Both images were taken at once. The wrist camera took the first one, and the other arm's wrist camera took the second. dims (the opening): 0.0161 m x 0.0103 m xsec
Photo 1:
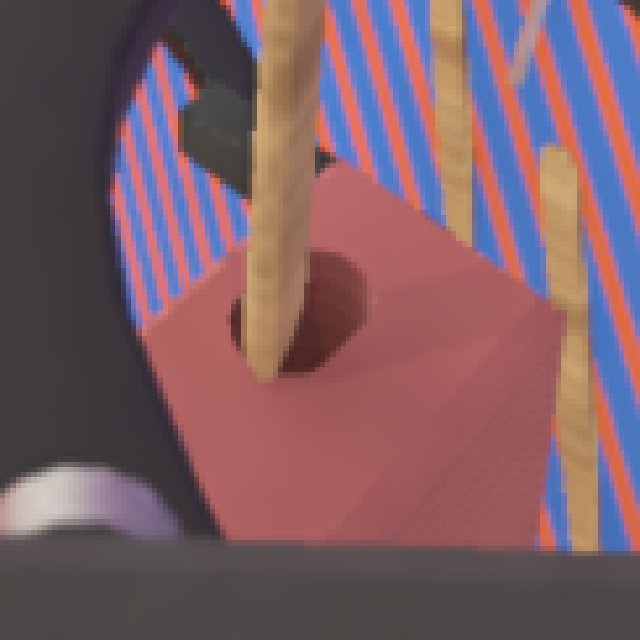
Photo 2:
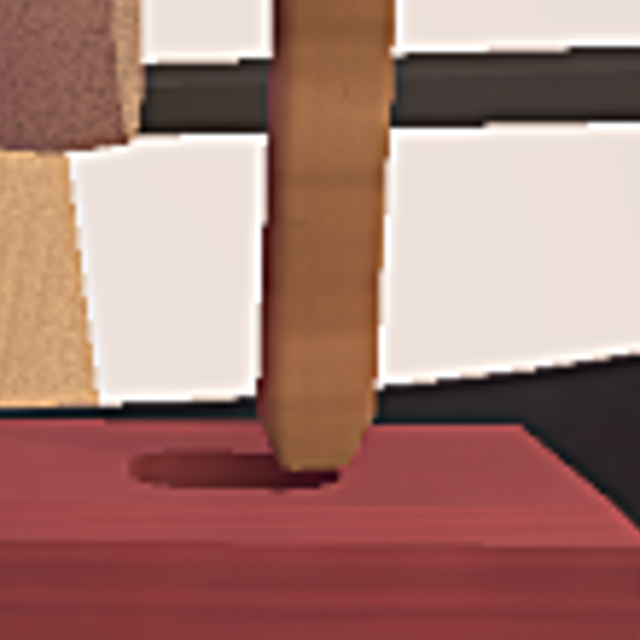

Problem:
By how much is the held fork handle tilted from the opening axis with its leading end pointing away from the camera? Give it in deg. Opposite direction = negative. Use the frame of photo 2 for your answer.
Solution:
0
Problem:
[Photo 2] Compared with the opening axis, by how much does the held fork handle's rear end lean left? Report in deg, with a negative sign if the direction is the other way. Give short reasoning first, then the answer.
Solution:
Leading end at (313, 464)
30 mm back along its center line: (332, 53)
If it were straight, that would be at (332, 53)
The difference has a component of 0.0 px left
At about 14.36 px/mm, that's 0.0 / 14.36 = 0.0 mm
Its rear end leans asin(0.0 / 30) = 0° that way
=> 0
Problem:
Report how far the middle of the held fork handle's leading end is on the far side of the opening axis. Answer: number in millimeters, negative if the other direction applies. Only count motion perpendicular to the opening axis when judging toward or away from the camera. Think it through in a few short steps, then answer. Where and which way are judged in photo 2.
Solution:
Photo 2: leading end at (313, 464), opening at (230, 470)
Photo 1: leading end at (271, 356), opening at (302, 308)
Let g be the gap along the axis, d the offset away from photo 2's camera, and s the offset to the right in photo 2
s ≈ 6.0 mm
In photo 2 it looks 0.7 mm out along the axis: 0.96 g + 0.26 d - 0.01 s = 0.7
In photo 1 it looks -2.5 mm across the axis (right is positive): 0.73 d - 0.68 s = -2.5
Solving: g = 0.2 mm, d = 2.2 mm
=> 2.2
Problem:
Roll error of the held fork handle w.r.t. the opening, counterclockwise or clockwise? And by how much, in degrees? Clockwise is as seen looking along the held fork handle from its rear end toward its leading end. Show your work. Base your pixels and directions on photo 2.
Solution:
Across its leading end, its midline runs from (279, 467) to (346, 462)
Matched to the opening, that would run from (276, 464) to (350, 465)
So it's rolled about 17° counterclockwise
=> 17° counterclockwise
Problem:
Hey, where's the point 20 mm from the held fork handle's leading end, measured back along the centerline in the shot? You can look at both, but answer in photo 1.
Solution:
(283, 176)
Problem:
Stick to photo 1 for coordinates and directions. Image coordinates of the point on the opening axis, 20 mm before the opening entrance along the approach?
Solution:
(315, 134)
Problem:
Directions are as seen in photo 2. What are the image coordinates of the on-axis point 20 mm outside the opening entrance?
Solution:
(240, 197)
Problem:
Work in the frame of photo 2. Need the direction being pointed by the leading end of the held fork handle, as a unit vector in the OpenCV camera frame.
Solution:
[-0.01, 0.98, 0.19]
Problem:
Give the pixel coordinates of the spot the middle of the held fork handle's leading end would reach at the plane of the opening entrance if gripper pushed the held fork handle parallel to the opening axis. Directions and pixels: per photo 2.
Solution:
(313, 466)
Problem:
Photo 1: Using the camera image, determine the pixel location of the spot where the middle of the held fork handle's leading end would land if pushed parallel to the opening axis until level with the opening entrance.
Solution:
(271, 357)
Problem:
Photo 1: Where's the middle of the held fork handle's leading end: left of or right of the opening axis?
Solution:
Left
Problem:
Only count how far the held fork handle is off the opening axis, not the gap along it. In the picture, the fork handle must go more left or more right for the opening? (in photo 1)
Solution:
More right
